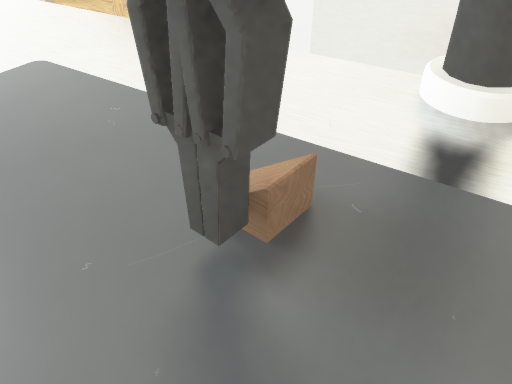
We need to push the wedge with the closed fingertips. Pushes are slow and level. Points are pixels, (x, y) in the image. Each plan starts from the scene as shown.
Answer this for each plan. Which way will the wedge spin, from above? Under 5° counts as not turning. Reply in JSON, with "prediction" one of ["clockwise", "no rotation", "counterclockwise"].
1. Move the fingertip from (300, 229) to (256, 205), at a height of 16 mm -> {"prediction": "clockwise"}
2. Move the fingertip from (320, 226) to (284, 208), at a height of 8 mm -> {"prediction": "no rotation"}
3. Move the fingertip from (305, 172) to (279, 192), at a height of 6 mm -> {"prediction": "no rotation"}
